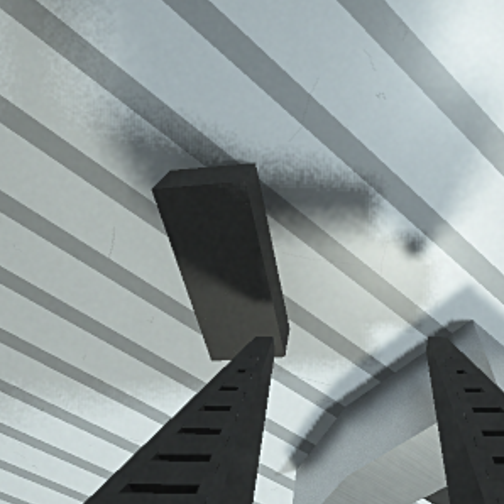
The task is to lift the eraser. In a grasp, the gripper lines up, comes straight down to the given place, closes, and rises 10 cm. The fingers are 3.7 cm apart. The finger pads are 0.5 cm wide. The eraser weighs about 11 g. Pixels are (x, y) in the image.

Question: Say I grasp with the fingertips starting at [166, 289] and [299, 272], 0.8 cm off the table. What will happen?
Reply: It's held firmly, and lifts cleanly.
